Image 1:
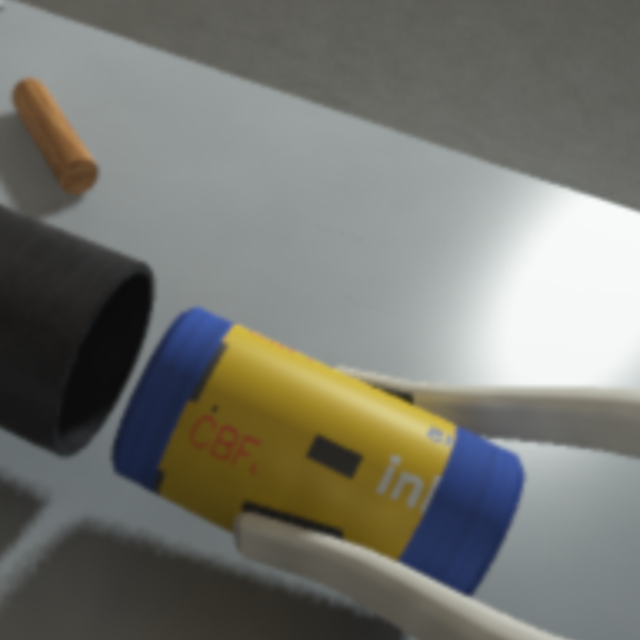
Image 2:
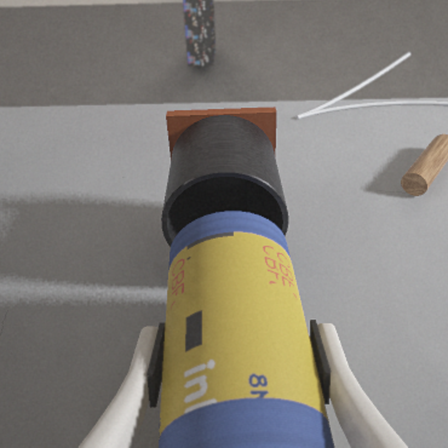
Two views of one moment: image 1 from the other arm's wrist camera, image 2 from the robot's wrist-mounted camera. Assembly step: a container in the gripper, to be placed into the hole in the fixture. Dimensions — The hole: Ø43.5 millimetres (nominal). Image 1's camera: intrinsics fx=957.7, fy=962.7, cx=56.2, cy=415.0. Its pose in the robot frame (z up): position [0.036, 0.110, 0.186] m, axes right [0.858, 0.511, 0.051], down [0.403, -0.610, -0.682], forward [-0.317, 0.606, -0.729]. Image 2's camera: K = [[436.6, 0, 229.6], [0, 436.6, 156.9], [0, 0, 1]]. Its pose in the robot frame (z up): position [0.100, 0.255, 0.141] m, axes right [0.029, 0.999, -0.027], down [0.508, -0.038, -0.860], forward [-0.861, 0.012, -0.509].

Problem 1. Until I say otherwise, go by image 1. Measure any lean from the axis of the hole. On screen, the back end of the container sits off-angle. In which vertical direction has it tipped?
Down
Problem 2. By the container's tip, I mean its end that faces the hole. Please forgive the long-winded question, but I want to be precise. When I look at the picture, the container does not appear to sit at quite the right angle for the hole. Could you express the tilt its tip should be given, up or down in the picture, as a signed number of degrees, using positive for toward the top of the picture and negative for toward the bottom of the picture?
-2.0°
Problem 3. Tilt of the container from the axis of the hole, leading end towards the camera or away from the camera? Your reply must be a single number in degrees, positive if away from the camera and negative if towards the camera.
-5.1
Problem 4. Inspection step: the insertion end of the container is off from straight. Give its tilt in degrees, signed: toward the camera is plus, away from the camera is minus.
5.1°
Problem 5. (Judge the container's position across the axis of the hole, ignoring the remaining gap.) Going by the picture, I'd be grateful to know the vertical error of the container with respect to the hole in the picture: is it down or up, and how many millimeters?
Down, 1.2 mm
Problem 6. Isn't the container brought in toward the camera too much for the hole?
No
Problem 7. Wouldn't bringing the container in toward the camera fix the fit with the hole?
Yes
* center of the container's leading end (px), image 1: x=150, y=387
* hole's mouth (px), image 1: x=107, y=362
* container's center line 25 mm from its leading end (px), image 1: x=251, y=437
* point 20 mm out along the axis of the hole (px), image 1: x=186, y=398
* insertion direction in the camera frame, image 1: [-0.86, -0.40, 0.32]
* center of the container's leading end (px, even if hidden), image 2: x=228, y=250
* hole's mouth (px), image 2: x=225, y=225
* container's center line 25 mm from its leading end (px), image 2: x=233, y=311
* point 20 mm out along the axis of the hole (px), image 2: x=226, y=263
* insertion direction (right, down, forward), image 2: [-0.03, -0.51, 0.86]
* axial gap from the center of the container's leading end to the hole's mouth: 10.9 mm
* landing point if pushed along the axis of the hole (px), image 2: x=227, y=230
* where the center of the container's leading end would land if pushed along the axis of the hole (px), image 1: x=107, y=368
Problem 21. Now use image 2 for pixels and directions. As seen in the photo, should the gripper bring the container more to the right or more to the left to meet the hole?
It should bring it more to the left.
